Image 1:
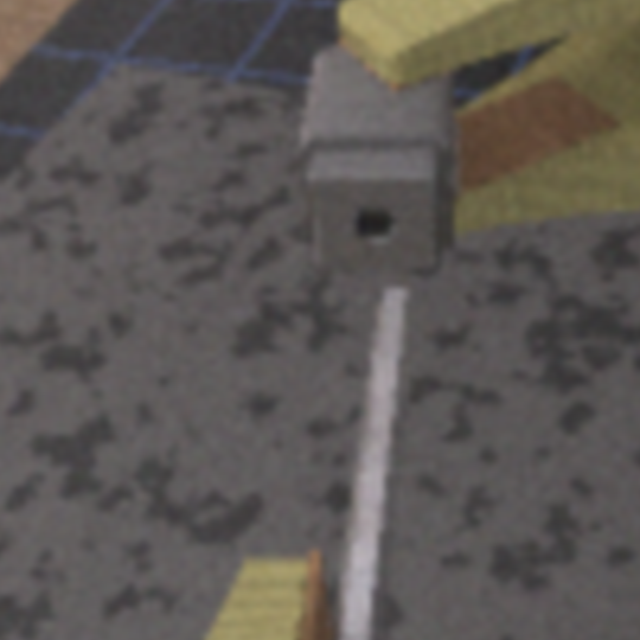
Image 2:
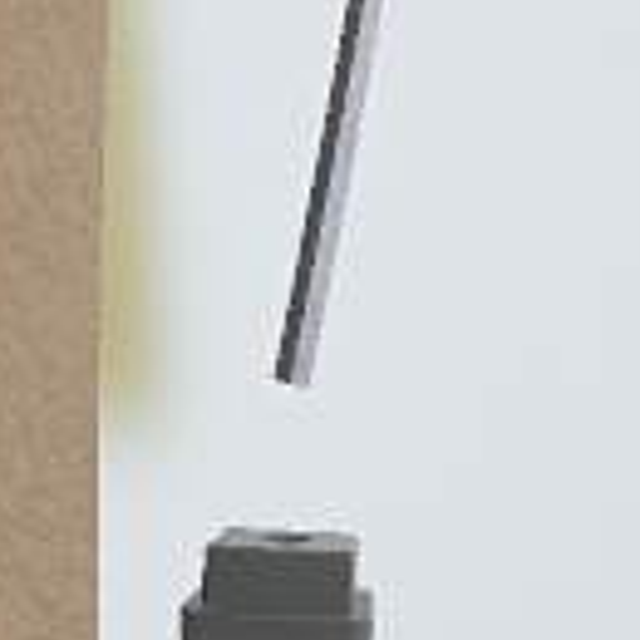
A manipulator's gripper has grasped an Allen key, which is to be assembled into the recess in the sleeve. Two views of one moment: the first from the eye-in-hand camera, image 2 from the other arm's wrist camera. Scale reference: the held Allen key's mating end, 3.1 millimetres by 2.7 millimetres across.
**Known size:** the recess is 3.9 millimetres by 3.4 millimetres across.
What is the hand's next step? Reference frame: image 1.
Tilt the Allen key's tail end 8.6° further from the camera, pivoting on its leading end. Move the Allen key 2.7 mm to the left. Then push it straight in.
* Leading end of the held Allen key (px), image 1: (398, 300)
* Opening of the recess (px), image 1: (374, 225)
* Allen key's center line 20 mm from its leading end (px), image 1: (383, 422)
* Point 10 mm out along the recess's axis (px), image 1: (367, 287)
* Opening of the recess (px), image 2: (285, 539)
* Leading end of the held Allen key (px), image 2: (291, 384)
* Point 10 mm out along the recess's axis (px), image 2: (292, 410)
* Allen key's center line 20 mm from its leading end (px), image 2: (342, 126)
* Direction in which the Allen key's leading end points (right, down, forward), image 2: [-0.20, 0.96, -0.18]
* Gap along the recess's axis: 12.0 mm
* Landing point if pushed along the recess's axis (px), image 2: (283, 543)
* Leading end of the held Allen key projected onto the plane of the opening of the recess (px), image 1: (403, 224)
